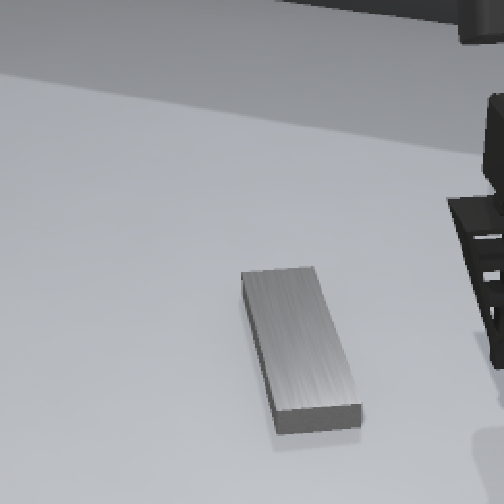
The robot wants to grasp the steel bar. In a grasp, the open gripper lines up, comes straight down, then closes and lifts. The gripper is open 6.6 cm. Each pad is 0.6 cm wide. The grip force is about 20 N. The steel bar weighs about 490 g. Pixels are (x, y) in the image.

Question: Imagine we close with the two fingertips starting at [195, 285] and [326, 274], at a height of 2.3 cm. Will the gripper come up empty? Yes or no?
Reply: Yes
